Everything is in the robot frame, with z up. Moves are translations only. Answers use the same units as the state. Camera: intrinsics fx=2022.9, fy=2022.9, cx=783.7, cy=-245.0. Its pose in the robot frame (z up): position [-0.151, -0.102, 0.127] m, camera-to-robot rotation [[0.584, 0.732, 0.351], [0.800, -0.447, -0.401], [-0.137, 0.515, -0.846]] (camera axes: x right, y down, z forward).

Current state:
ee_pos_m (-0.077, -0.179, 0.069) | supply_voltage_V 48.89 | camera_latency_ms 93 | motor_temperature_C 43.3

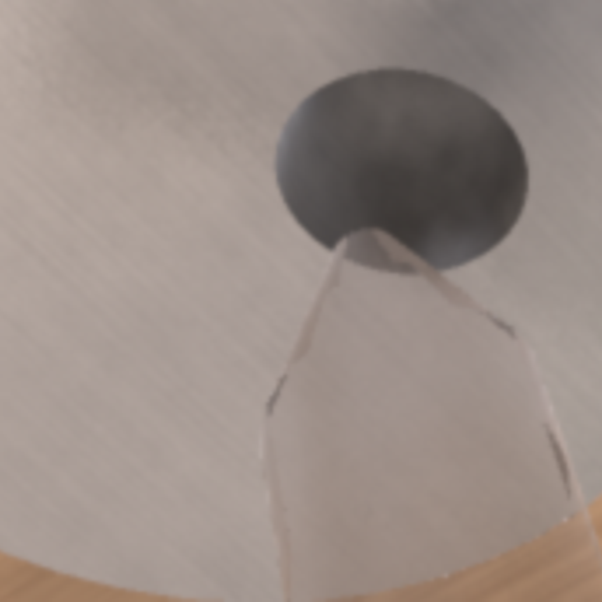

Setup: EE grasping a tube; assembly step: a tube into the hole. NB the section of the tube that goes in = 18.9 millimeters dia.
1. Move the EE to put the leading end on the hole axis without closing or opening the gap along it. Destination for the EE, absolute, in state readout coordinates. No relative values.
(-0.076, -0.178, 0.069)
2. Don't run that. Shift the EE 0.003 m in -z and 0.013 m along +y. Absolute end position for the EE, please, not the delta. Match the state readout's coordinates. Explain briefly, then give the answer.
Now at (-0.077, -0.179, 0.069)
Move by (0.000, 0.013, -0.003)
x: -0.077 + 0.000 = -0.077
y: -0.179 + 0.013 = -0.166
z: 0.069 - 0.003 = 0.066
So: (-0.077, -0.166, 0.066)
